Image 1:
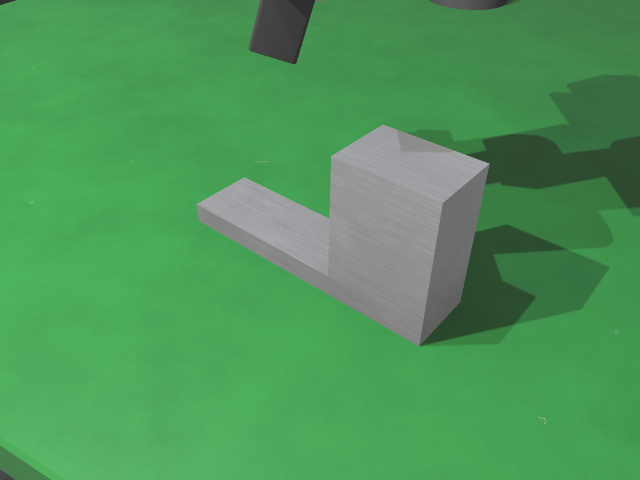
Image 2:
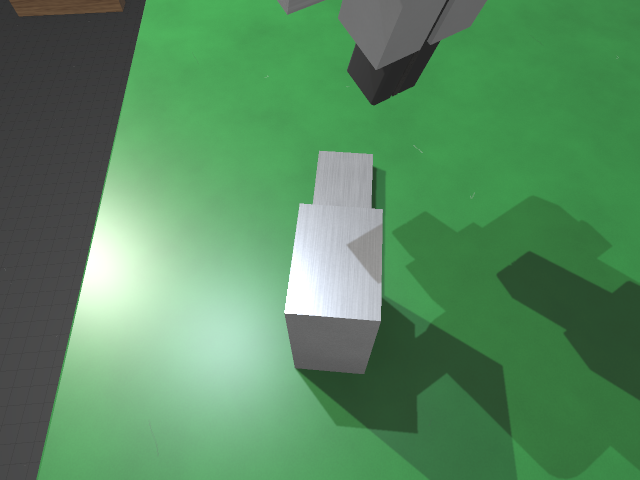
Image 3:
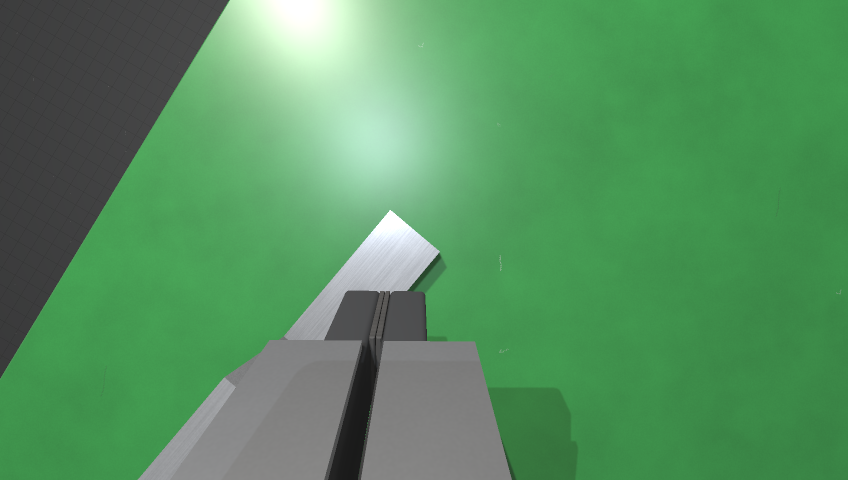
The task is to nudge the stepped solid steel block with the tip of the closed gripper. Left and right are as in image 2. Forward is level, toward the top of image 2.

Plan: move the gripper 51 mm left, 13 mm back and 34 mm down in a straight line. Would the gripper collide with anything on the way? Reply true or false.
false
